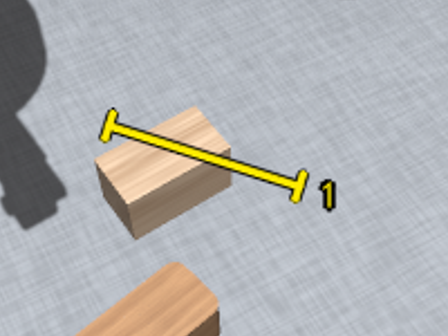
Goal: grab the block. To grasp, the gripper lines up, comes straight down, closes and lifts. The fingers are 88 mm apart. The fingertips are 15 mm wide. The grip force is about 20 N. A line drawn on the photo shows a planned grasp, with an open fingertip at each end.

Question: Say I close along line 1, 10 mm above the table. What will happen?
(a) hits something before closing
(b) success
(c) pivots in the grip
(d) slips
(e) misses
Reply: b
